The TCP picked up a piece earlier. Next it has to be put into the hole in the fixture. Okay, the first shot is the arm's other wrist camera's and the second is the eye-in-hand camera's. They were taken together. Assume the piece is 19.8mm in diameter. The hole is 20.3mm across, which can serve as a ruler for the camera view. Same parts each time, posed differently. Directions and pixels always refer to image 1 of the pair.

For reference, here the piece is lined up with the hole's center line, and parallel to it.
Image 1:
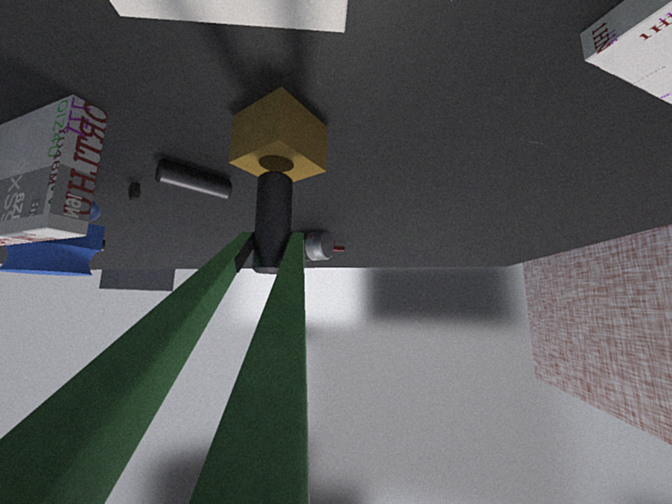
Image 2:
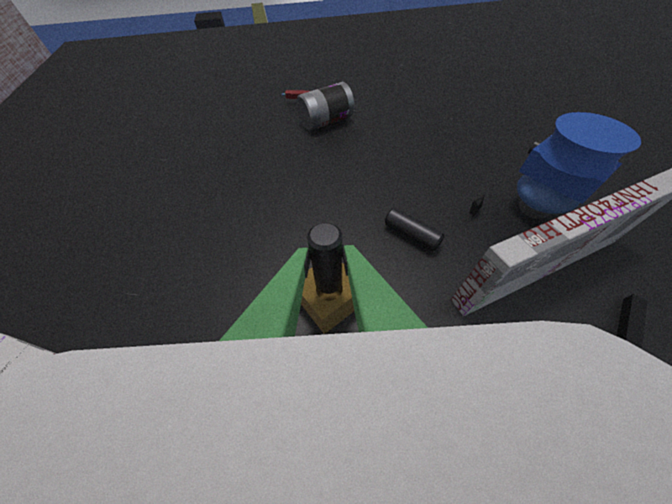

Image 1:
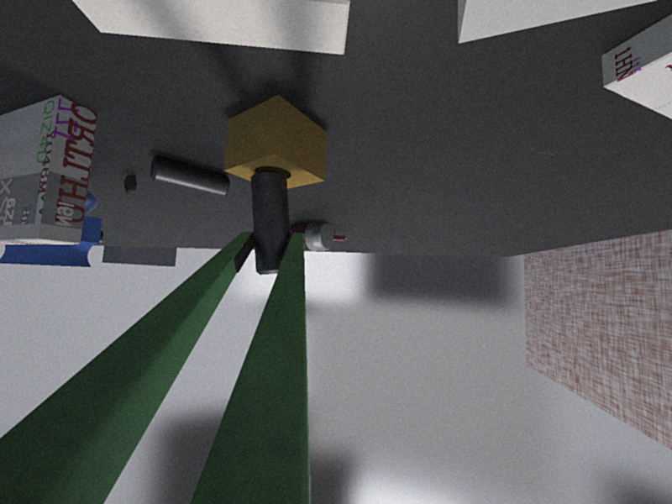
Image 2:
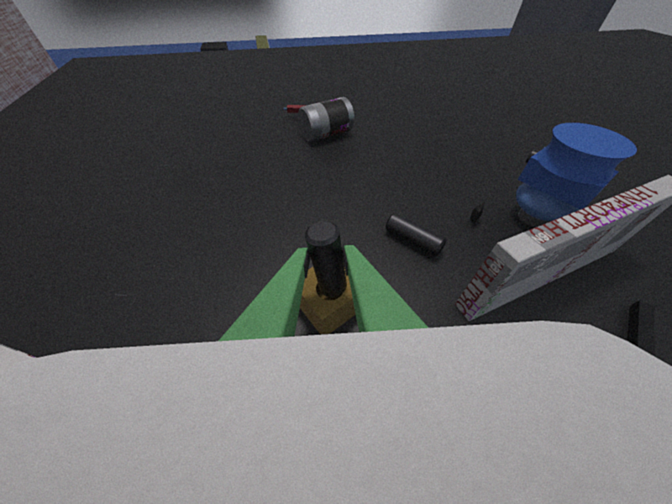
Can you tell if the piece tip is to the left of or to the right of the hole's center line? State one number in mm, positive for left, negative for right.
+2.3
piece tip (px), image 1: (268, 175)
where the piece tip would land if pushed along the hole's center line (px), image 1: (268, 173)
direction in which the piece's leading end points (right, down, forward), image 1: [-0.07, -1.00, 0.06]

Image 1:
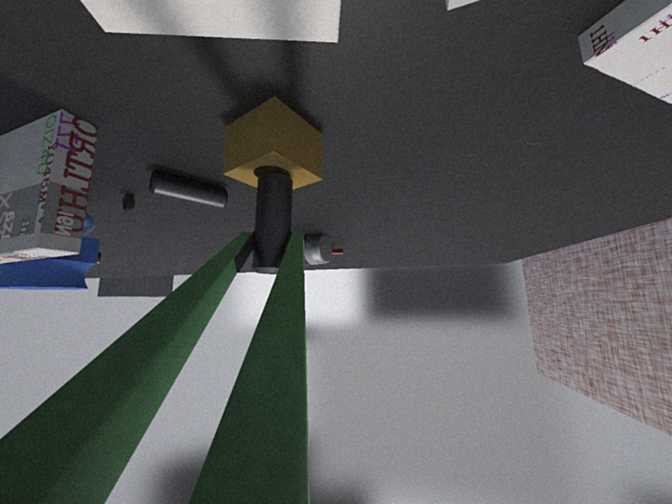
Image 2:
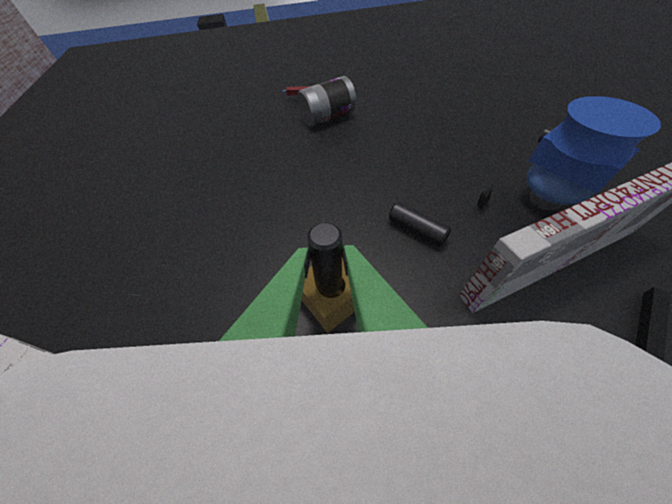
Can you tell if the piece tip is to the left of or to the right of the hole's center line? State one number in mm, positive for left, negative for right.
-2.2
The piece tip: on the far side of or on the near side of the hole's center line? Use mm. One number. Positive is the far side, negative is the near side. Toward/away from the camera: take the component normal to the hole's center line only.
+1.2
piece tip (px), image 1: (275, 177)
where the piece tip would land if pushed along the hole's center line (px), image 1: (275, 175)
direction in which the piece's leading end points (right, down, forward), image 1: [0.01, -0.98, 0.17]

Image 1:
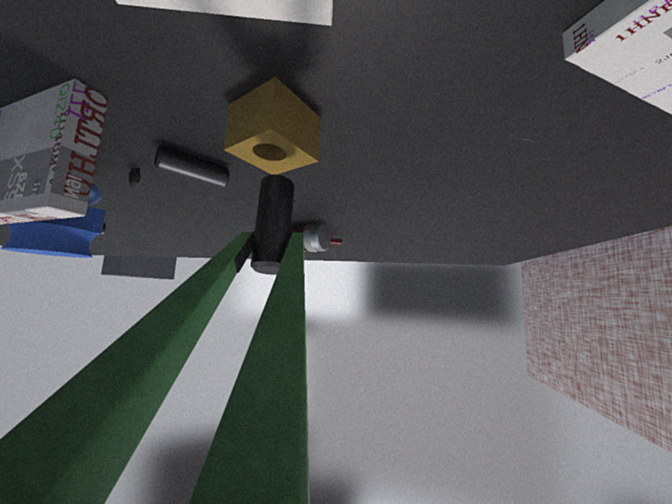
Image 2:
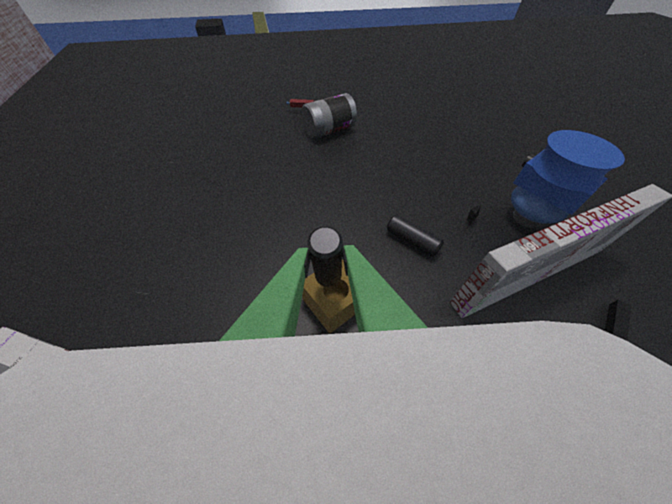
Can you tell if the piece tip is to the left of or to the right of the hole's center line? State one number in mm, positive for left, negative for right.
-6.2
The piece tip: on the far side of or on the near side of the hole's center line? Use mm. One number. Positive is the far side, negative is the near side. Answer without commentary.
+1.1
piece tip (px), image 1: (278, 182)
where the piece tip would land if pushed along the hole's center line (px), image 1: (280, 155)
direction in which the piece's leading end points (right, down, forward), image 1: [0.01, -0.94, 0.35]

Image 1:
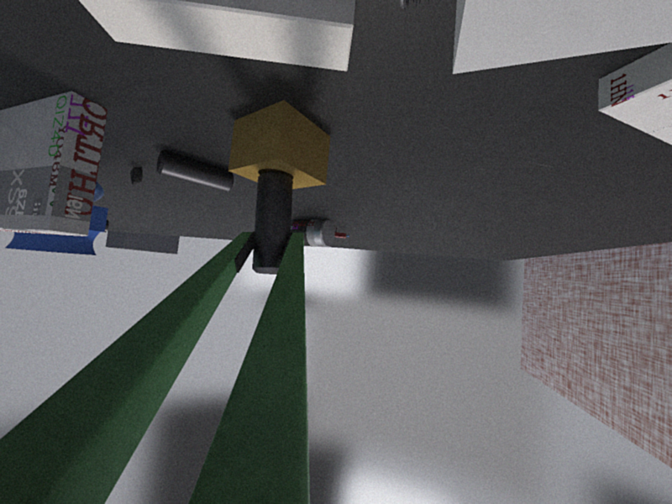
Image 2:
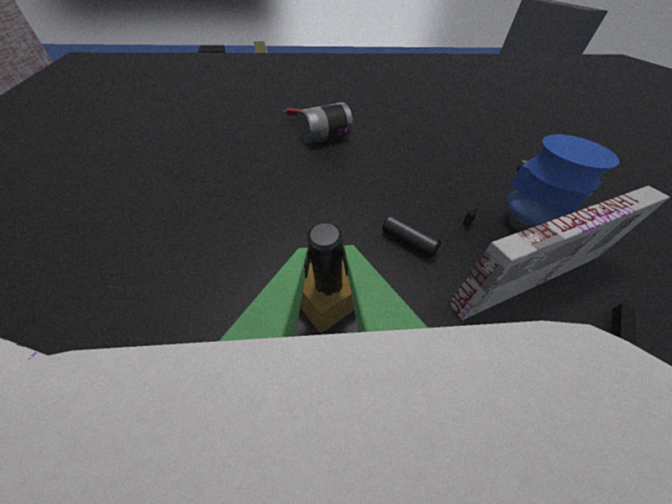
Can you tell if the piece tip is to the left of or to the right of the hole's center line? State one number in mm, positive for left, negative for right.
0.0
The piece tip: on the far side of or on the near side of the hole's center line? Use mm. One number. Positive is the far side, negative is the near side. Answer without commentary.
-0.1
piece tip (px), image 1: (275, 177)
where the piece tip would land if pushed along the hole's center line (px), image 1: (276, 175)
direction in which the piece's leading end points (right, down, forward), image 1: [0.01, -0.98, 0.17]

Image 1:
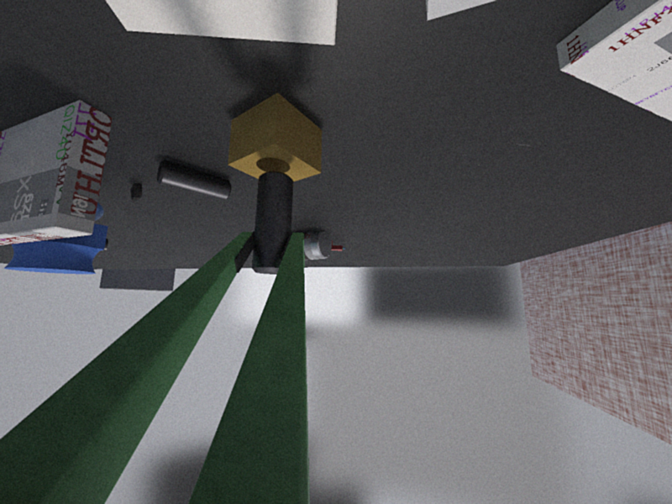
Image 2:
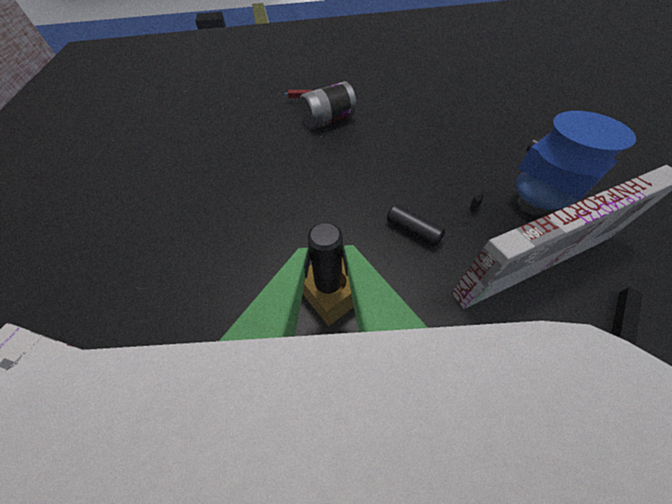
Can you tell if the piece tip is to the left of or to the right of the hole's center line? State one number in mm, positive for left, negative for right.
-2.1
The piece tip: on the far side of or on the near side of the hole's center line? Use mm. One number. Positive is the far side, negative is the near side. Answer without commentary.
-7.7
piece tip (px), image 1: (276, 177)
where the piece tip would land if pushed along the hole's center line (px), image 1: (277, 160)
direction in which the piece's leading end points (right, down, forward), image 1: [0.02, -0.98, 0.18]
